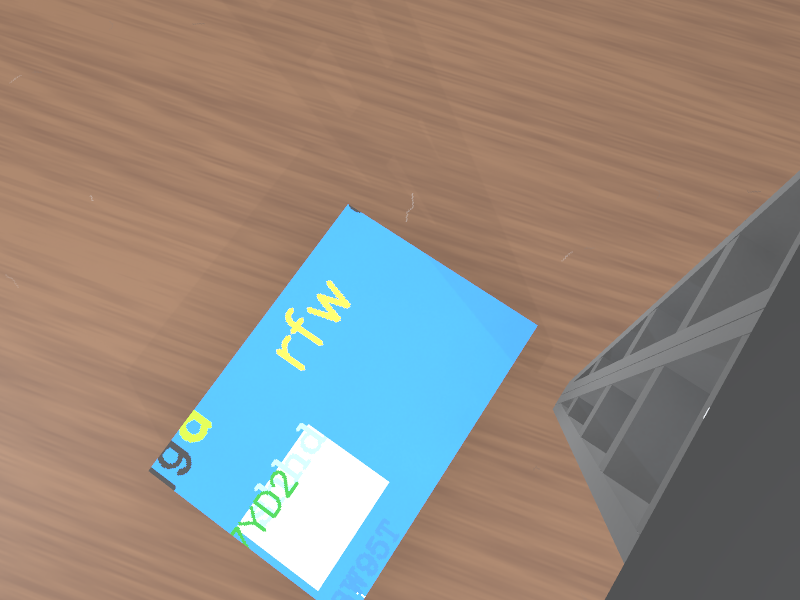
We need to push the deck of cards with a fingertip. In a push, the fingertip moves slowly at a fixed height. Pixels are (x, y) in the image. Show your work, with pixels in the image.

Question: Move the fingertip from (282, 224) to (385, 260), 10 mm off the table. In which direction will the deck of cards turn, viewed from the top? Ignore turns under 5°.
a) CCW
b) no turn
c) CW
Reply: Center of mass: (351, 398)
Looking along the push, its line passes 46 mm left of the center of mass.
Pushing on the left turns it clockwise.
Answer: c
